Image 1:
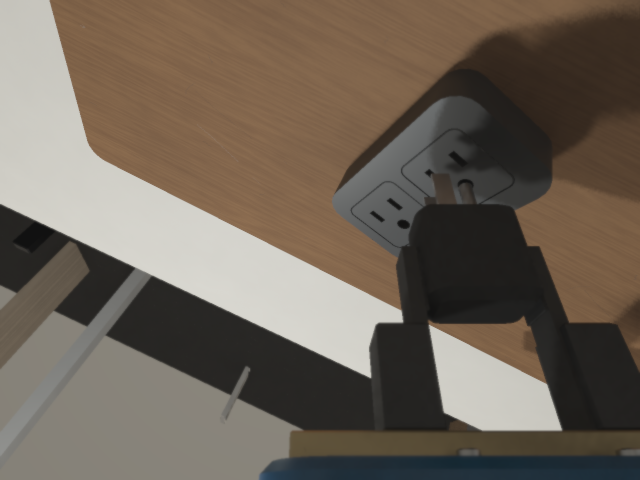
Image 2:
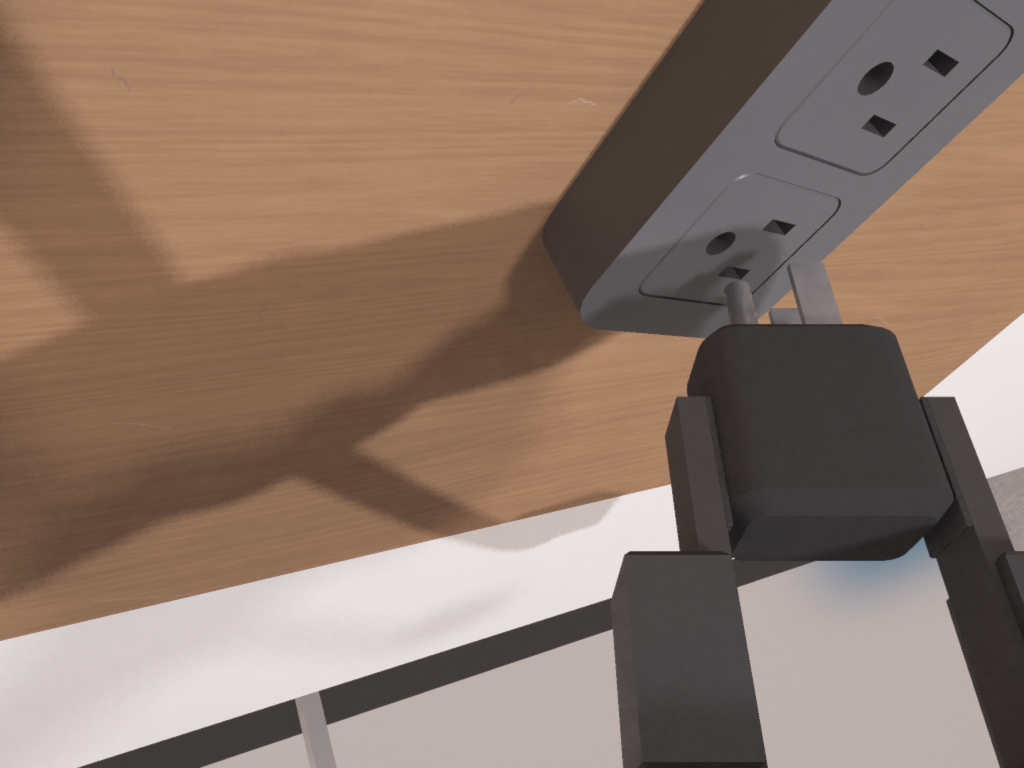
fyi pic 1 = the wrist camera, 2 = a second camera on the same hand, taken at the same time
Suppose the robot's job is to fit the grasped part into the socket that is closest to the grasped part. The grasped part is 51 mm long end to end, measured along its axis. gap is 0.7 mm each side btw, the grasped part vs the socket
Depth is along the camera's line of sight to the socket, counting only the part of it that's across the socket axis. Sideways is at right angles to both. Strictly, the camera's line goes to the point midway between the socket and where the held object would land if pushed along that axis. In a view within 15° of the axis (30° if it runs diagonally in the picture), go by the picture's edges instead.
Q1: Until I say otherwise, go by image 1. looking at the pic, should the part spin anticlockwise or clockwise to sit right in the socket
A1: clockwise

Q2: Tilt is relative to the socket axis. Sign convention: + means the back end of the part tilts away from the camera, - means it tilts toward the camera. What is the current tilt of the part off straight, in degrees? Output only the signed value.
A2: +6

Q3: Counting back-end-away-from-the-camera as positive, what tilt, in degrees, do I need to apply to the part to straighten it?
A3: -6 degrees

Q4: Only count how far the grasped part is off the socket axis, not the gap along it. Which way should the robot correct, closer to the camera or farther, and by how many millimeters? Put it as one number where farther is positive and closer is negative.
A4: +2.2 mm

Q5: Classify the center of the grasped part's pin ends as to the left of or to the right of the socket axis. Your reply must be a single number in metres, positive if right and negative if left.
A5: -0.0013

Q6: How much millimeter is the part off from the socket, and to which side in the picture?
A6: 1.3 mm to the left

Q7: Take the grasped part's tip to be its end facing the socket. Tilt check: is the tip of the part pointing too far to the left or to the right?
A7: left

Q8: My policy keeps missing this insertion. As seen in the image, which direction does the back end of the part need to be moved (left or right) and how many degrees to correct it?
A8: Left, 20 degrees
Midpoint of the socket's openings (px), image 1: [454, 176]
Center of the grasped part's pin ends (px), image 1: [449, 186]
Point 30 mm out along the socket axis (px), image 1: [442, 230]
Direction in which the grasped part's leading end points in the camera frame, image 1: [0.00, -0.82, 0.58]
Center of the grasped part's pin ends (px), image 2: [767, 287]
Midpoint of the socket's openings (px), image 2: [740, 247]
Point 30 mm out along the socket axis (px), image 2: [824, 371]
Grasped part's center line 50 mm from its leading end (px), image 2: [828, 531]
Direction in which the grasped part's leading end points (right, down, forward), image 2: [0.00, -0.82, 0.58]
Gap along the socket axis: 0.0091 m
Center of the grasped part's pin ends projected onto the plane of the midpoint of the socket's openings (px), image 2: [743, 252]
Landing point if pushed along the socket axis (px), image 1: [452, 171]

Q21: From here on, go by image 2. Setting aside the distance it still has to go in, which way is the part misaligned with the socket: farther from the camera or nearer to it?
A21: Farther

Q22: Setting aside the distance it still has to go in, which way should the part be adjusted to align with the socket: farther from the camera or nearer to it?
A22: Nearer
